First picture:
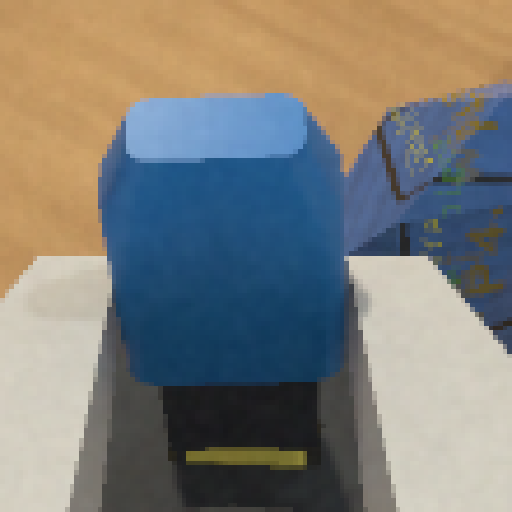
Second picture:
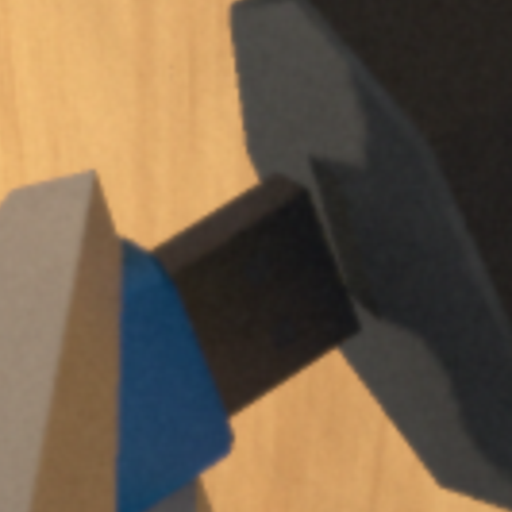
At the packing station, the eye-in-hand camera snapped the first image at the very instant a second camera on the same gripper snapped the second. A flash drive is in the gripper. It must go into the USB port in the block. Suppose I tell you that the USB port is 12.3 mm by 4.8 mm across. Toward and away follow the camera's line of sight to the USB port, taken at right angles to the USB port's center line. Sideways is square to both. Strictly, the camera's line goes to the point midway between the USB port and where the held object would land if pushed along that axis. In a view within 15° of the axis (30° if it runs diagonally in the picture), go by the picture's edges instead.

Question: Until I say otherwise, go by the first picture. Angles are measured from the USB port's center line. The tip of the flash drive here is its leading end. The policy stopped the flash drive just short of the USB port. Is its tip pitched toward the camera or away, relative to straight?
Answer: Its tip is pitched away from the camera.
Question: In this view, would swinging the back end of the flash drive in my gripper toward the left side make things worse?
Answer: Yes
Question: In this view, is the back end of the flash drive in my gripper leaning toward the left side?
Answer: Yes
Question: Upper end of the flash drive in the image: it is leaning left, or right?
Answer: left
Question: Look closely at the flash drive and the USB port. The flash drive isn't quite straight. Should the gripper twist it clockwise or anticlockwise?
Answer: clockwise
